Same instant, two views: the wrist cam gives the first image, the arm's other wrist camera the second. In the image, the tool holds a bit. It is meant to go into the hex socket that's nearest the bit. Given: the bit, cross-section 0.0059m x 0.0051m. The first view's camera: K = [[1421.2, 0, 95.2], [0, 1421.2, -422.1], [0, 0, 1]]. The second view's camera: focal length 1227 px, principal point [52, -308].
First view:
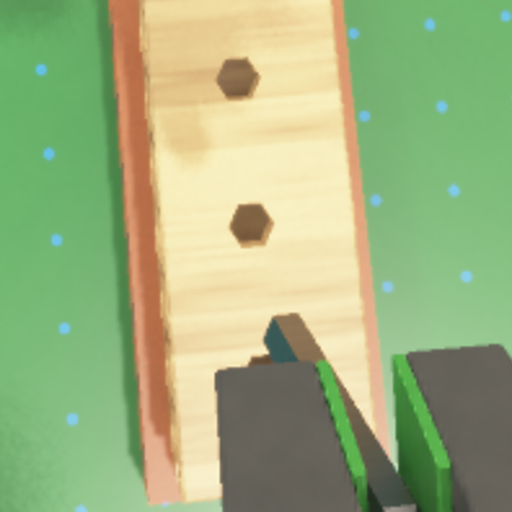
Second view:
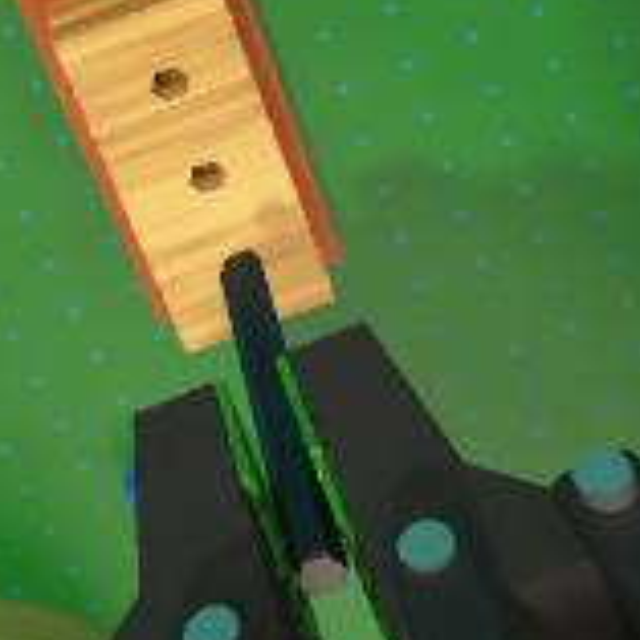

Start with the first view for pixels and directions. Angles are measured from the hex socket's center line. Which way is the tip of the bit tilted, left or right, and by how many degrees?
Left, 2 degrees
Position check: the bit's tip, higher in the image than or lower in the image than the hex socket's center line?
lower
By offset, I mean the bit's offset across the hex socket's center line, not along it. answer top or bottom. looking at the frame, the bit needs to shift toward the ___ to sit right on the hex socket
top
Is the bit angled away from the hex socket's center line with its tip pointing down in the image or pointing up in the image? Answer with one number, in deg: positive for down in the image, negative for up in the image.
-5
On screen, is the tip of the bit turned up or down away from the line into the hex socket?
up
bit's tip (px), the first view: [286, 336]
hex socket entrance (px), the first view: [251, 225]
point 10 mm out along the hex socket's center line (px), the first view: [264, 243]
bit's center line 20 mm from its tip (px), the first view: [332, 416]
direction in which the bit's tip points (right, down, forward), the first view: [-0.10, 0.13, 0.99]
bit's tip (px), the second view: [240, 269]
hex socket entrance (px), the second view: [208, 177]
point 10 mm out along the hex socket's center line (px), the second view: [223, 224]
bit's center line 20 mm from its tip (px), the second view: [272, 390]
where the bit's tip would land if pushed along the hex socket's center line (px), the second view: [199, 144]
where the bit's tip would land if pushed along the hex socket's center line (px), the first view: [250, 277]
